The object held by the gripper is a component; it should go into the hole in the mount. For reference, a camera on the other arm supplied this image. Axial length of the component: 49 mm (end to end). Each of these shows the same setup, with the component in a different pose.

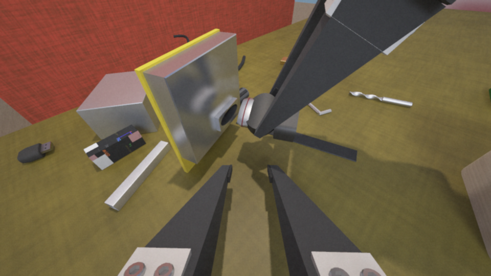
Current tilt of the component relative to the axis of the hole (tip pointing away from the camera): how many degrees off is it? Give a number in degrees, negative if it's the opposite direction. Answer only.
-8.5
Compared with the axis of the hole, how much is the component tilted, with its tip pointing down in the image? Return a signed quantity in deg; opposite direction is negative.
6.5

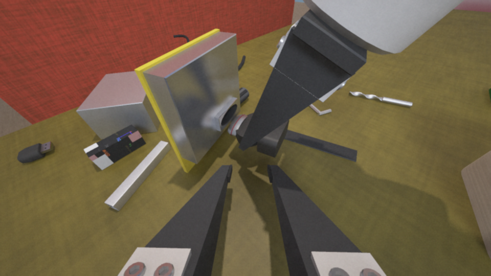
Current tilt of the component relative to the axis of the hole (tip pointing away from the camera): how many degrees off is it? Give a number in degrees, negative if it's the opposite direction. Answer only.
0.0
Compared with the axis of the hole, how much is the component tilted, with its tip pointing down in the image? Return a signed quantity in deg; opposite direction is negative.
0.0

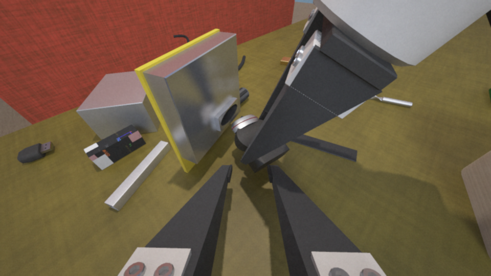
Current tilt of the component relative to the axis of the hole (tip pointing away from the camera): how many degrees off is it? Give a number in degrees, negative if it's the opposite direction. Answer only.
7.0
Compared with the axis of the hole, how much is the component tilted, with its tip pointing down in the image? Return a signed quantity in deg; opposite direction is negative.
-34.0

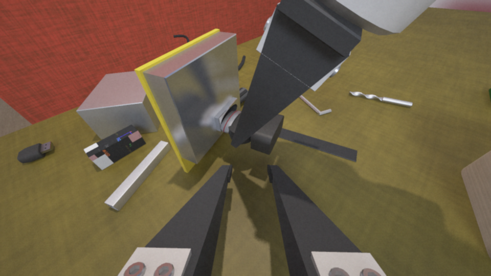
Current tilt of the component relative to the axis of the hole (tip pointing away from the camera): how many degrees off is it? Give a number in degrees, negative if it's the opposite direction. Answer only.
-0.8
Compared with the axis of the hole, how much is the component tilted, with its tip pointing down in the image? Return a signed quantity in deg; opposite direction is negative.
0.2

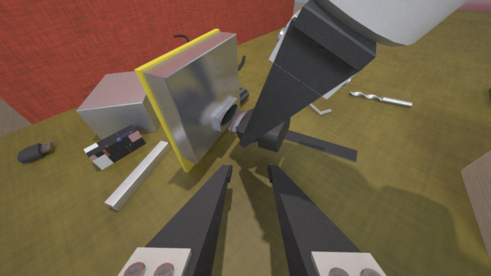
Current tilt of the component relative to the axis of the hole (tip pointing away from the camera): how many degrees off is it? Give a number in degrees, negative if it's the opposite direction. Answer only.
4.2
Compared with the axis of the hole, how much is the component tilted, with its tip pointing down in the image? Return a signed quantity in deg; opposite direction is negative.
3.4

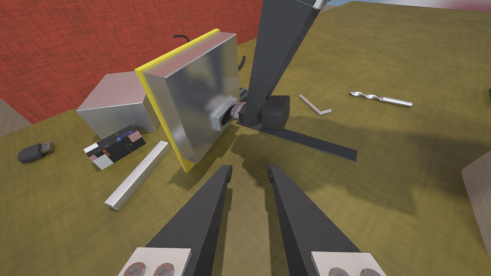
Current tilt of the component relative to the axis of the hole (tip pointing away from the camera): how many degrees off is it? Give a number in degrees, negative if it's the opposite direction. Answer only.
2.3
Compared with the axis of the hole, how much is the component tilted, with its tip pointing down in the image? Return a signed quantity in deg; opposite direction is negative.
12.1

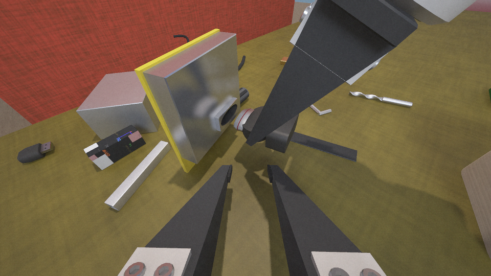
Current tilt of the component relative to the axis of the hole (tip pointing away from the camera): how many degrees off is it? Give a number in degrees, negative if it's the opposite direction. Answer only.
0.0
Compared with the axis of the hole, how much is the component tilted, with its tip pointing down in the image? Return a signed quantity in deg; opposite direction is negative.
0.0

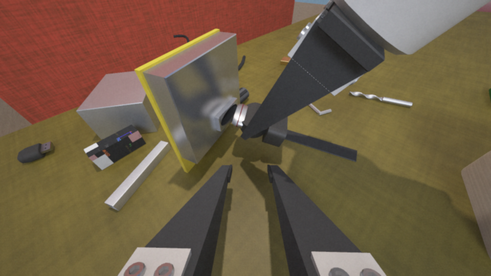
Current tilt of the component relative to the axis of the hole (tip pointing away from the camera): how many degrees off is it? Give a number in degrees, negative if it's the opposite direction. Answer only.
-23.0
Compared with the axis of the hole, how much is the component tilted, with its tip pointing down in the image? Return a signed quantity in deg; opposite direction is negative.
-1.5
